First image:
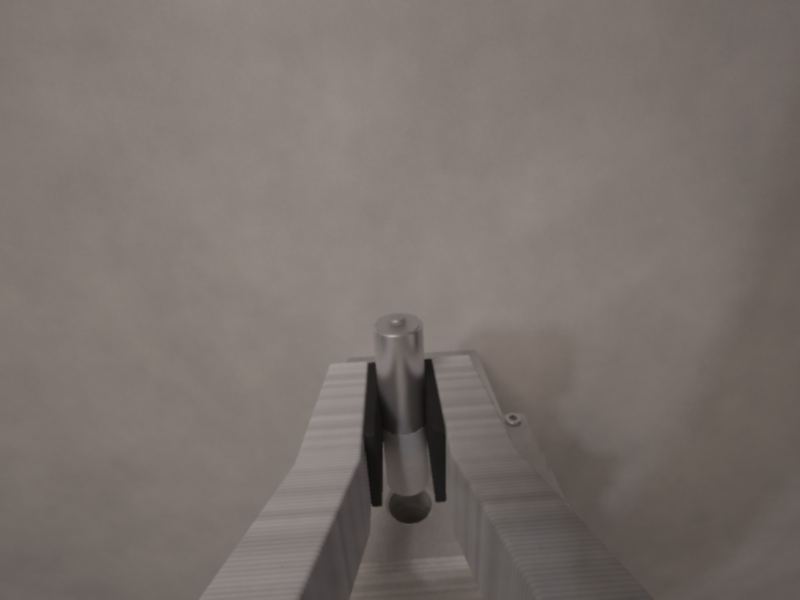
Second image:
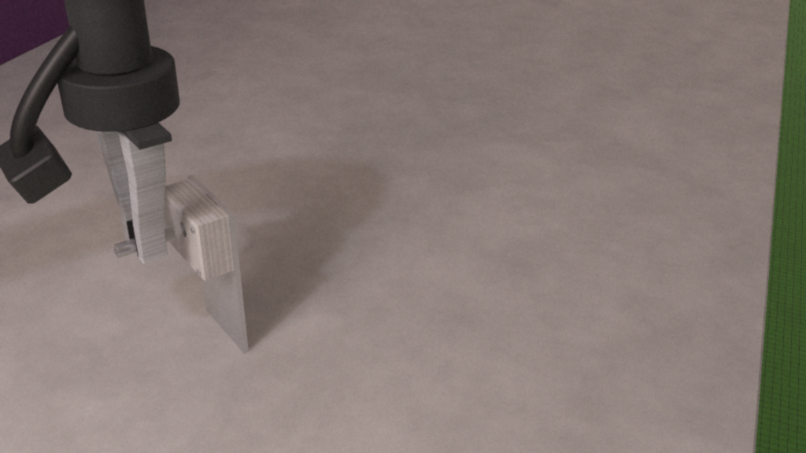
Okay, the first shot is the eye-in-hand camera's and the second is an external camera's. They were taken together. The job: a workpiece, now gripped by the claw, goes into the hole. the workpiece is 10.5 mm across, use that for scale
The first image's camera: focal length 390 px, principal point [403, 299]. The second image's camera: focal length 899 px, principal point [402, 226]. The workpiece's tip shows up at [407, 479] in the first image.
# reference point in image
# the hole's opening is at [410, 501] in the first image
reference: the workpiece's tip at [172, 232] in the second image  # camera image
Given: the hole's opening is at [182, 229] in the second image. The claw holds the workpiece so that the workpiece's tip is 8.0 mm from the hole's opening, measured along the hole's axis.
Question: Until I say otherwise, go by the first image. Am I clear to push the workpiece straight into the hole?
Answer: Yes. It's lined up and straight, so push it straight in.
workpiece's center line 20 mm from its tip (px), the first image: [403, 415]
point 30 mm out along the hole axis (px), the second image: [144, 241]
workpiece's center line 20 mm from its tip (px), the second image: [147, 240]
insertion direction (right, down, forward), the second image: [0.81, -0.31, 0.50]
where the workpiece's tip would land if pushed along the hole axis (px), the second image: [182, 229]
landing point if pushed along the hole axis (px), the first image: [409, 501]
